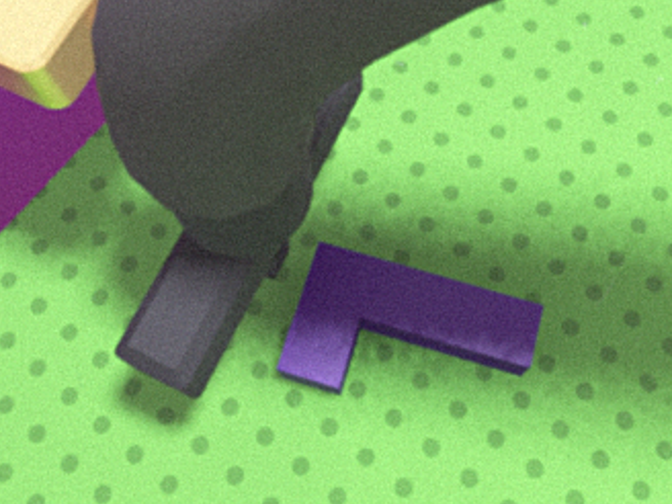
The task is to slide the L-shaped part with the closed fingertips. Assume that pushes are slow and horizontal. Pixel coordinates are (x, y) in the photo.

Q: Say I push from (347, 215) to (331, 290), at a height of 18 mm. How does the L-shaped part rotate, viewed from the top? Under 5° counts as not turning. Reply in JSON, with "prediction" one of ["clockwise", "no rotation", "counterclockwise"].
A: {"prediction": "counterclockwise"}
